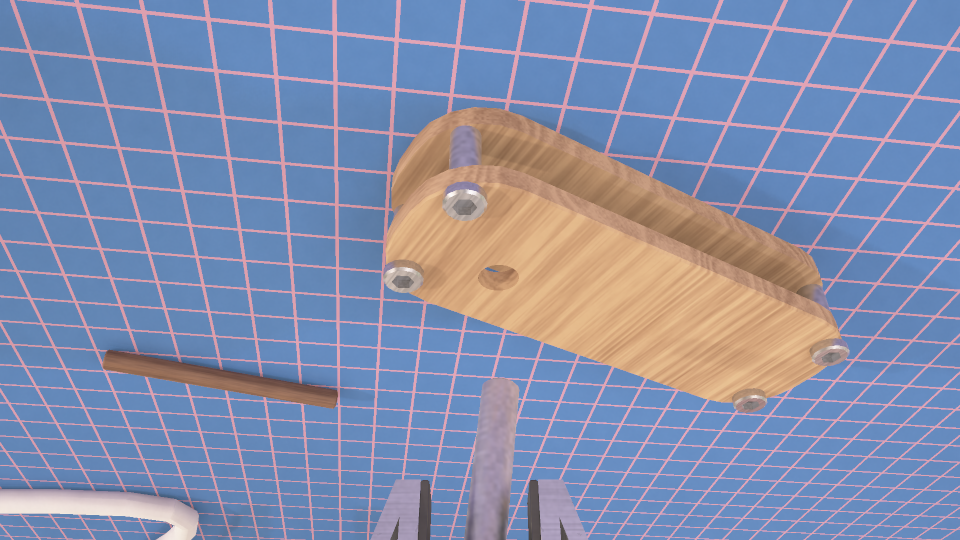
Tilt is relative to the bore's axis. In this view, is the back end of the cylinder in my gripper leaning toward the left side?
Yes
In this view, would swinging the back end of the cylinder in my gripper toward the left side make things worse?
Yes
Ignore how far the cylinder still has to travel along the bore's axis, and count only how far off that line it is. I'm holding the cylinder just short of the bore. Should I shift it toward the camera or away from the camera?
I should shift it toward the camera.
